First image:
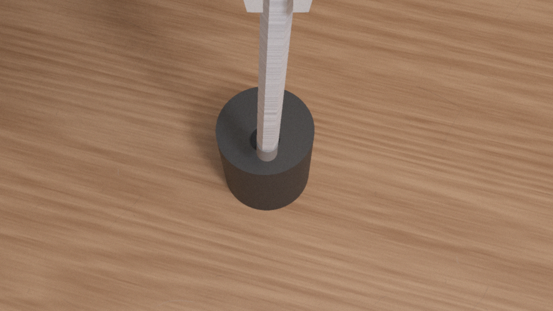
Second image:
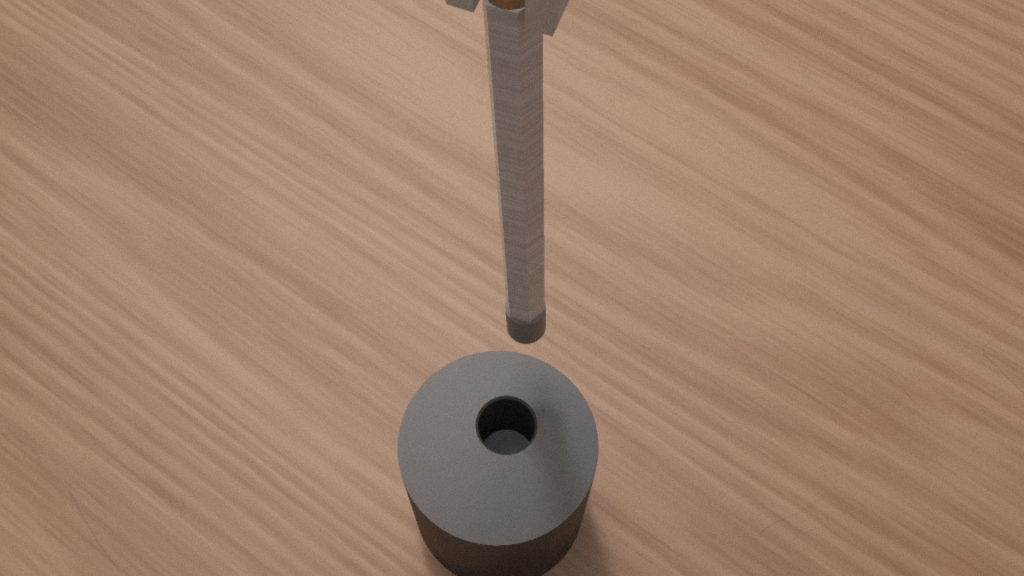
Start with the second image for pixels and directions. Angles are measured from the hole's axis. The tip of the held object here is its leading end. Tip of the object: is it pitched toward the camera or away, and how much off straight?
Toward, 2°
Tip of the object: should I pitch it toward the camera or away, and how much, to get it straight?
Away, 2°
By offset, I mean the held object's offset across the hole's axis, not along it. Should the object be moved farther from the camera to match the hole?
No
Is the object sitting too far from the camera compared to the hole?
Yes
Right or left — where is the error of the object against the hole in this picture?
Right
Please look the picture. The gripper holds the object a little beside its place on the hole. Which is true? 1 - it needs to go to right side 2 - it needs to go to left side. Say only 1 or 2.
2
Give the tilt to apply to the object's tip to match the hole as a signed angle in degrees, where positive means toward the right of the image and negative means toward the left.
-2°
